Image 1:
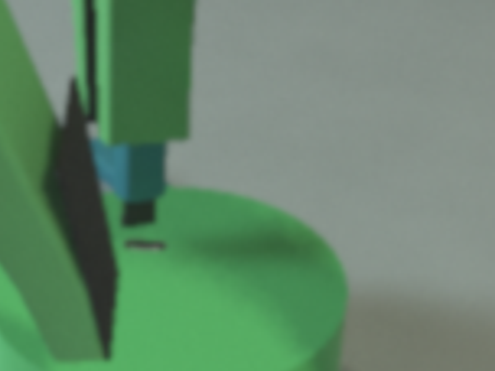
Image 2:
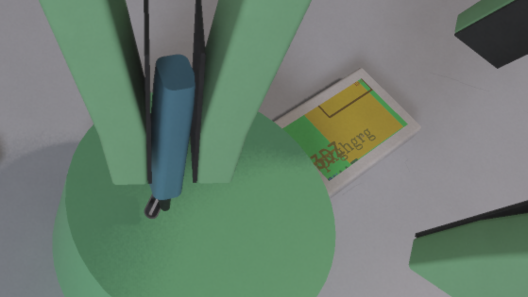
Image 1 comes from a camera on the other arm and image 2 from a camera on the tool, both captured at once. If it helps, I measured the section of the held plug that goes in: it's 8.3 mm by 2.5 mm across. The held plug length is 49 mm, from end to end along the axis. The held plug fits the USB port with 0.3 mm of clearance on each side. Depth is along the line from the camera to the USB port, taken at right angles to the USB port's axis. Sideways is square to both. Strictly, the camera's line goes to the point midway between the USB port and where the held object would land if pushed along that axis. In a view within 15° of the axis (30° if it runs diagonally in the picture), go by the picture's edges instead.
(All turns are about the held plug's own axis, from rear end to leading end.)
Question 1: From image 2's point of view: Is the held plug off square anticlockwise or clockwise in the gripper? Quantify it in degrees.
14° anticlockwise

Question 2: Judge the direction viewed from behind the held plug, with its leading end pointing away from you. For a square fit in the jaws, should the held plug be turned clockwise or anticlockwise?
Clockwise

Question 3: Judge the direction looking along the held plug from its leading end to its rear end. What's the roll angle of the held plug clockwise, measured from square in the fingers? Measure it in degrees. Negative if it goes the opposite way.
14

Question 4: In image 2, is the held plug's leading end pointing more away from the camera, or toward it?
Away

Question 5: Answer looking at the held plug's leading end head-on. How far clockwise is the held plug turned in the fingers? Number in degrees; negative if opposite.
14
